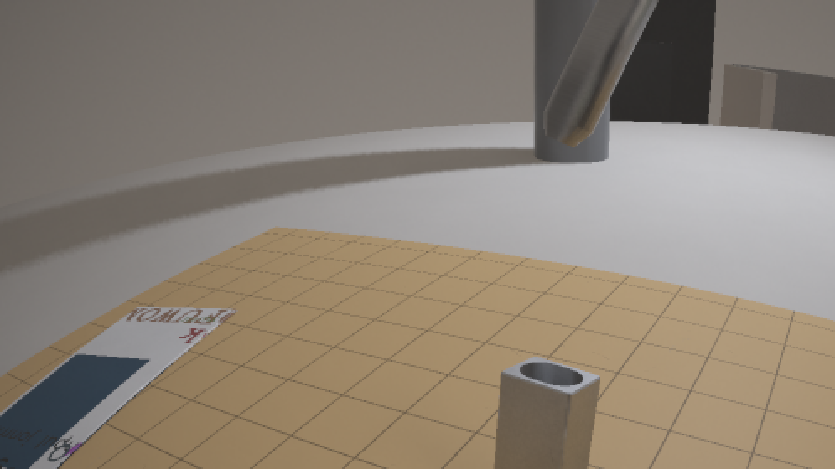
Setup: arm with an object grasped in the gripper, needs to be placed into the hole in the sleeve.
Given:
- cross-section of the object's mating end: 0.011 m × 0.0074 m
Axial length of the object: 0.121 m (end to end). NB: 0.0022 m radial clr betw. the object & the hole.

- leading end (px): (559, 141)
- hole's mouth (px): (551, 373)
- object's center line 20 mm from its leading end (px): (604, 47)
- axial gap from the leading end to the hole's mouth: 53 mm
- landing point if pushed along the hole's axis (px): (532, 397)
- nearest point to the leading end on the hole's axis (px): (577, 141)

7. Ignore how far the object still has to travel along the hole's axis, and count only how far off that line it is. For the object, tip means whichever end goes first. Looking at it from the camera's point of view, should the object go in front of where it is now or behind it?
behind

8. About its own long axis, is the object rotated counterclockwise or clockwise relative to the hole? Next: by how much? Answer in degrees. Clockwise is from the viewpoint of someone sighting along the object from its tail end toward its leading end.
clockwise, 15°

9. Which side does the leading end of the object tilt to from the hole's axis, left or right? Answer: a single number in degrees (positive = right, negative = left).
-18

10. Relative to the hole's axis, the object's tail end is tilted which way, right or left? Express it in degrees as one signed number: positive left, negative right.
-18
